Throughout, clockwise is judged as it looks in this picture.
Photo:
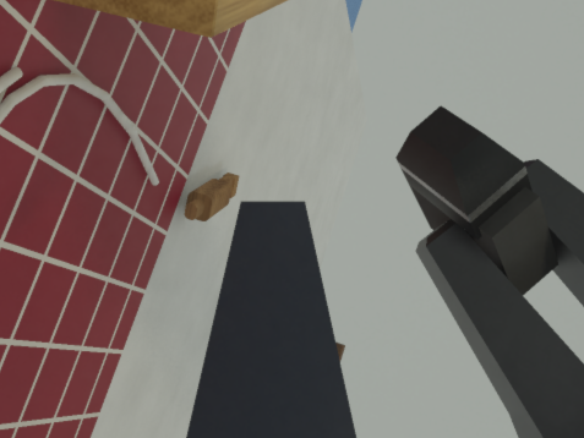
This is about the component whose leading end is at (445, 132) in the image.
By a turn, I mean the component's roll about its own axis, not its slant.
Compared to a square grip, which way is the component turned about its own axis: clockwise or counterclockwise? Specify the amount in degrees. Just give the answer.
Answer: 3° counterclockwise
